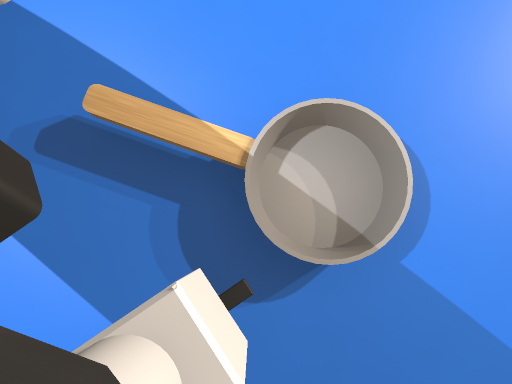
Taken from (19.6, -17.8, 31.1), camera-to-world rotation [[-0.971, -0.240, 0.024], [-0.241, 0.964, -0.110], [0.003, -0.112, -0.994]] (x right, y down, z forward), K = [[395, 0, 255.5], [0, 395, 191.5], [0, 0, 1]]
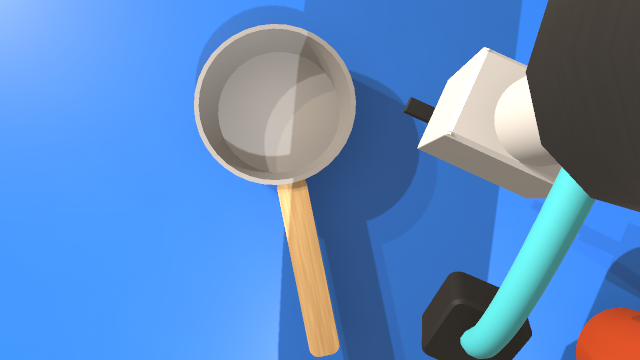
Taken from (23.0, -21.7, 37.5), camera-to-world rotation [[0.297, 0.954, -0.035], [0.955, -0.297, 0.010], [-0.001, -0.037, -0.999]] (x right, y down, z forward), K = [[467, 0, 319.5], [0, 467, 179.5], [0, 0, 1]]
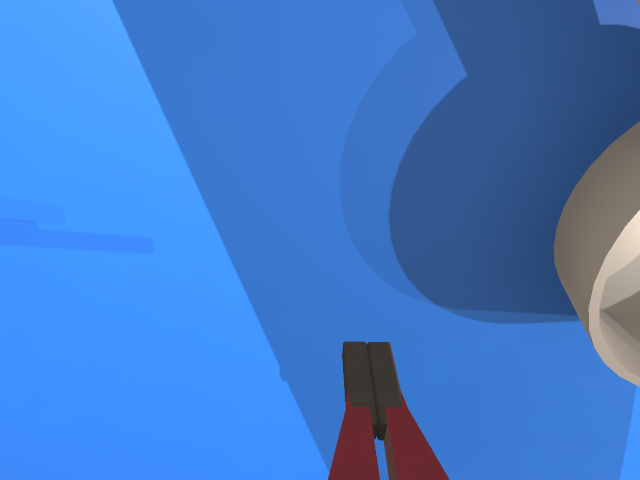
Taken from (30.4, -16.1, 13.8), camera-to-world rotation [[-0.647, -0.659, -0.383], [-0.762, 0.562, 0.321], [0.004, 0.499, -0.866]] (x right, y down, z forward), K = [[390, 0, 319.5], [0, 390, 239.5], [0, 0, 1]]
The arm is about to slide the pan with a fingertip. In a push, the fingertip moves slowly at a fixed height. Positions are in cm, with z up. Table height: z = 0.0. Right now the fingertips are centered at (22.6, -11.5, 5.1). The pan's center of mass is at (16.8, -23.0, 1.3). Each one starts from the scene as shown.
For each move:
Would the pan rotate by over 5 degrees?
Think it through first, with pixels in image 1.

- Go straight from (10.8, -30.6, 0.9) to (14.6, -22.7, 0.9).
Center of mass: (307, 178)
Path: (401, 105) to (332, 189)
Looking along the push, its line passes 2.1 cm left of the center of mass.
Pushing on the left turns it clockwise.
Answer: Yes

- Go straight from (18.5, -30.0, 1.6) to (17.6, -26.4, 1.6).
Center of mass: (307, 178)
Path: (305, 85) to (306, 133)
The line of the push goes through the center of mass.
That leaves almost no lever to turn it.
Answer: No

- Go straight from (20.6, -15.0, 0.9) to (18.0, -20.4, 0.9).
Center of mass: (307, 178)
Path: (233, 269) to (283, 208)
Looking along the push, its line passes 0.1 cm right of the center of mass.
That leaves almost no lever to turn it.
Answer: No

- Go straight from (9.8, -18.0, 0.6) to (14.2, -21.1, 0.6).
Center of mass: (307, 178)
Path: (379, 264) to (332, 210)
Looking along the push, its line passes 0.1 cm left of the center of mass.
That leaves almost no lever to turn it.
Answer: No

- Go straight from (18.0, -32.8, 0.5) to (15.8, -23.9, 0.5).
Center of mass: (307, 178)
Path: (318, 60) to (320, 171)
Looking along the push, its line passes 1.2 cm left of the center of mass.
Pushing on the left turns it clockwise.
Answer: Yes

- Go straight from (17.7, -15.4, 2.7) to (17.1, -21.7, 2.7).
Center of mass: (307, 178)
Path: (272, 275) to (301, 191)
Looking along the push, its line passes 0.2 cm left of the center of mass.
That leaves almost no lever to turn it.
Answer: No

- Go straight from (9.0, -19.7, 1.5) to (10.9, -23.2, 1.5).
Center of mass: (307, 178)
Path: (399, 245) to (383, 194)
Looking along the push, its line passes 5.2 cm right of the center of mass.
Pushing on the right turns it counterclockwise.
Answer: Yes

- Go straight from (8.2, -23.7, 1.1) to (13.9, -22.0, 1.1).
Center of mass: (307, 178)
Path: (417, 196) to (339, 199)
Looking along the push, its line passes 1.7 cm left of the center of mass.
Pushing on the left turns it clockwise.
Answer: Yes
